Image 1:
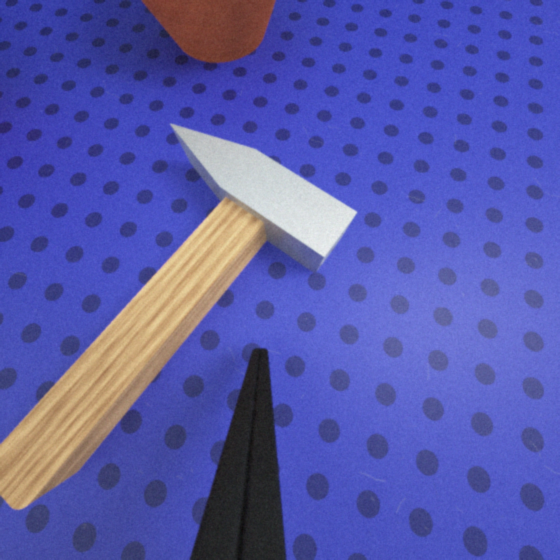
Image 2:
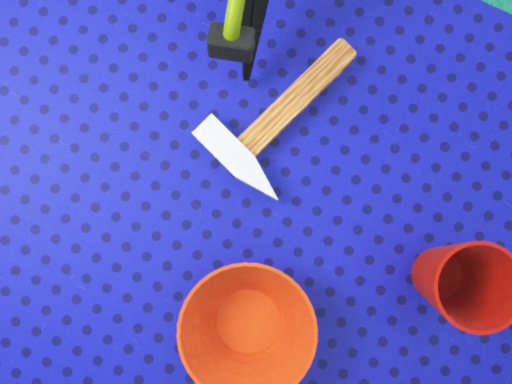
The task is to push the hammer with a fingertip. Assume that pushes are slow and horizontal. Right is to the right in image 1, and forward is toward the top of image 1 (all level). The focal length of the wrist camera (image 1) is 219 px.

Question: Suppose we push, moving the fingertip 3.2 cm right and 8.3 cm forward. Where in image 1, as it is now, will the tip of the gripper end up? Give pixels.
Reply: (318, 203)

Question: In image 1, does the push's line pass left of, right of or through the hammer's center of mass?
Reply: Right of it

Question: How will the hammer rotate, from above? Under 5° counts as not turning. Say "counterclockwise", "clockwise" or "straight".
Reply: counterclockwise

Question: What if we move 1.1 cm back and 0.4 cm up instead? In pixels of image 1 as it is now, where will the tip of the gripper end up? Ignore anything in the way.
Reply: (259, 380)

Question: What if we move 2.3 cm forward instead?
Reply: (261, 305)

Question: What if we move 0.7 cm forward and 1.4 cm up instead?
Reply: (259, 340)
